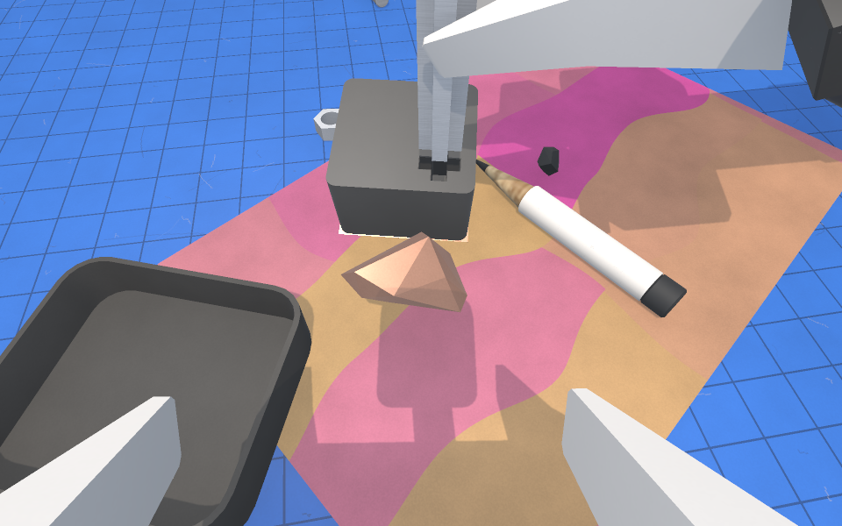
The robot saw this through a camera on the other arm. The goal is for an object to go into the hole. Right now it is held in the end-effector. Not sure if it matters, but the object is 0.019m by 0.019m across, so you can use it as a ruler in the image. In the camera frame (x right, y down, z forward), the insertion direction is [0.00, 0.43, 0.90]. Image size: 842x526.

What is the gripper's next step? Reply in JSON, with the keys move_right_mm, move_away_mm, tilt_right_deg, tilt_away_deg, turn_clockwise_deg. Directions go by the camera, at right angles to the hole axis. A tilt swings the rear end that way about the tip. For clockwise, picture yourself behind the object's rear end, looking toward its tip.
{"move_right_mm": 0.0, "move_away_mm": 0.0, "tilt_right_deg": 0, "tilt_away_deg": 0, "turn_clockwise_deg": 0}

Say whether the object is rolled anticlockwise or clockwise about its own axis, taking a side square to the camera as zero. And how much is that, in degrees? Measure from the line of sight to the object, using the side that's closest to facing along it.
Clockwise, 1.4°

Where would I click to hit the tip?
[440, 145]

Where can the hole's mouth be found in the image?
[439, 163]

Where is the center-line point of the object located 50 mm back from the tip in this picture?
[444, 54]

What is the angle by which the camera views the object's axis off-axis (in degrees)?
39.5°

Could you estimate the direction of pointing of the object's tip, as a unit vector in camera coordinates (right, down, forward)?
[0.01, 0.44, 0.90]

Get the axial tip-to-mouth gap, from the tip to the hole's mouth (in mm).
13.3 mm

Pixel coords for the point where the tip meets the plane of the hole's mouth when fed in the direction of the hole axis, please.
[439, 163]

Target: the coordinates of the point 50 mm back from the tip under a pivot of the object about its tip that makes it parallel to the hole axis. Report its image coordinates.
[444, 54]
